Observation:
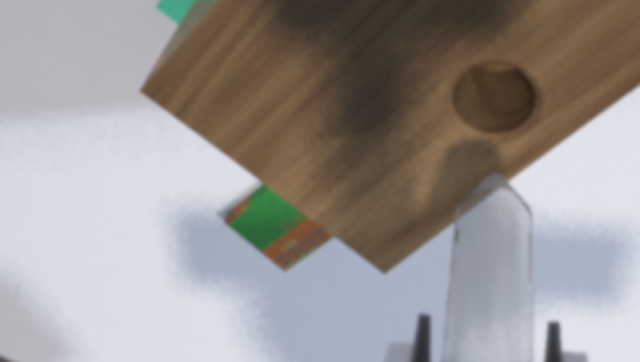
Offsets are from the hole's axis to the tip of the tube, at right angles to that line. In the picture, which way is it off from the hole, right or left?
right
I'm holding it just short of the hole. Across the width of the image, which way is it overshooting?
To the right.
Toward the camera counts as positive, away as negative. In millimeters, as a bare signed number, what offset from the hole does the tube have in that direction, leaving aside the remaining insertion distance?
3.1
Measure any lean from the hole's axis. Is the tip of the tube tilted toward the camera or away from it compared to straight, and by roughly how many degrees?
Away from the camera, 2°
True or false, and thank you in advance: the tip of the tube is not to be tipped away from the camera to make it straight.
True
